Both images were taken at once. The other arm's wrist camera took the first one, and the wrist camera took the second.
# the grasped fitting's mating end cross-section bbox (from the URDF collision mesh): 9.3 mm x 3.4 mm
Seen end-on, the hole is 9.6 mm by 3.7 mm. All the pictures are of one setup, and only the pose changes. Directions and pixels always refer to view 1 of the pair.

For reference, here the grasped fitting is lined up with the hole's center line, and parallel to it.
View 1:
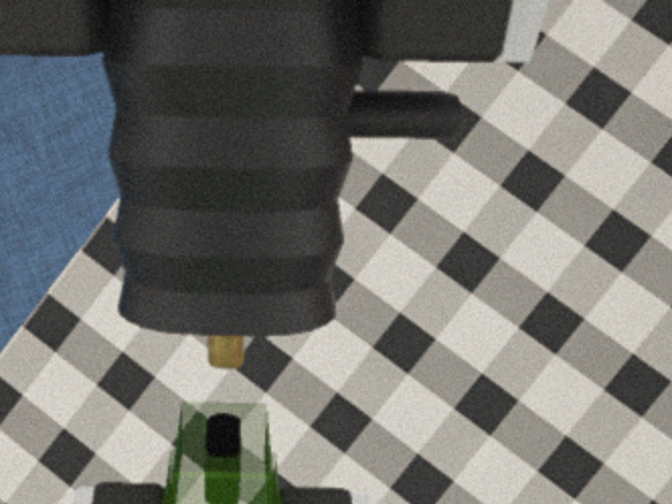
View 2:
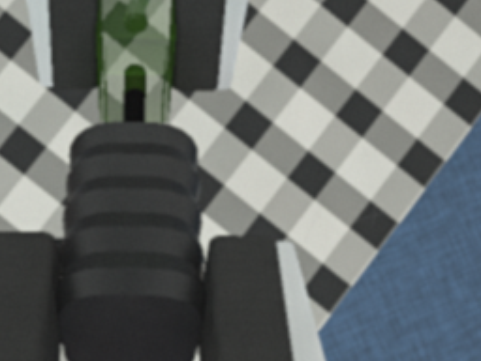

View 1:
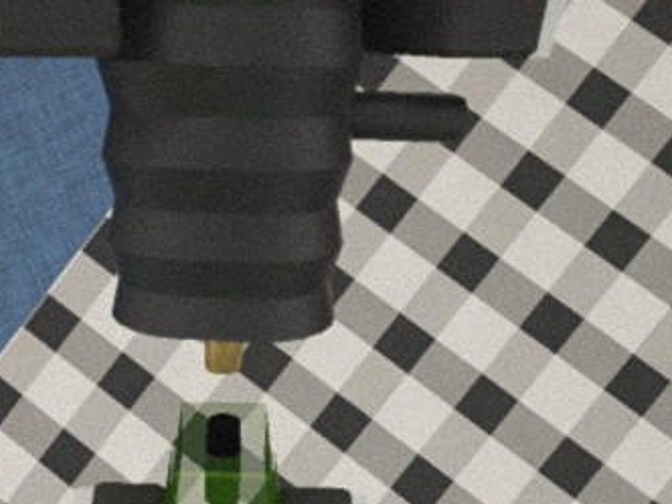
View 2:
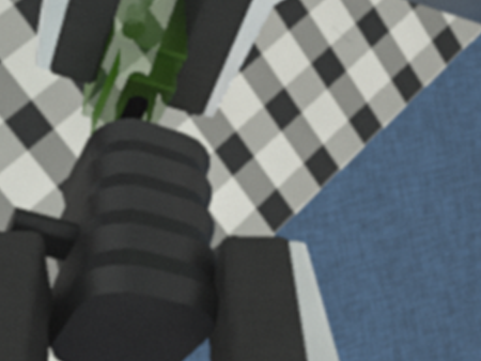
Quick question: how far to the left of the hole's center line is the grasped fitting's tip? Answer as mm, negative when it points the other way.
0.1
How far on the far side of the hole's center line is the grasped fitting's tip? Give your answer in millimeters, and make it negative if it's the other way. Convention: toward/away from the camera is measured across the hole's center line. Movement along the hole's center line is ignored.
-1.6
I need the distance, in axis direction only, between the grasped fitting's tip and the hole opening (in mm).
9.4 mm

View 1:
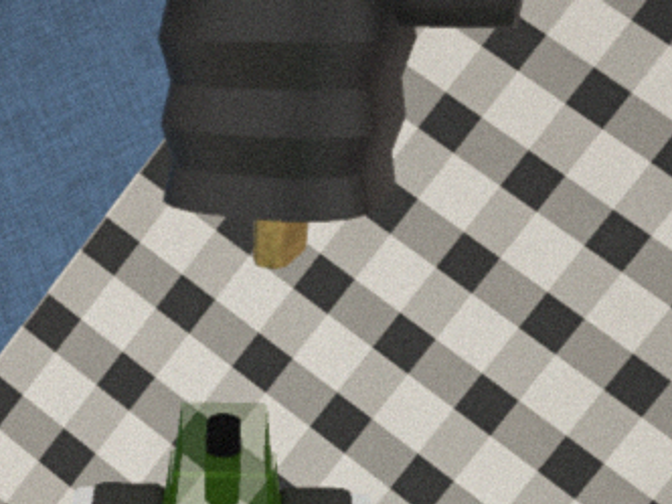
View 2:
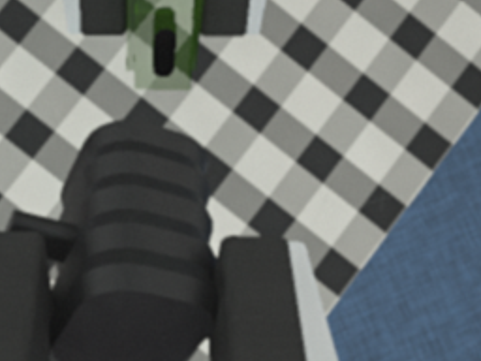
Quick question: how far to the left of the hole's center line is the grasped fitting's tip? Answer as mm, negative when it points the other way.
-4.9
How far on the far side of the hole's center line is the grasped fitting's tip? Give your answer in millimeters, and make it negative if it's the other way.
6.5
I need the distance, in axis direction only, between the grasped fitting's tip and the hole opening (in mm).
16.6 mm
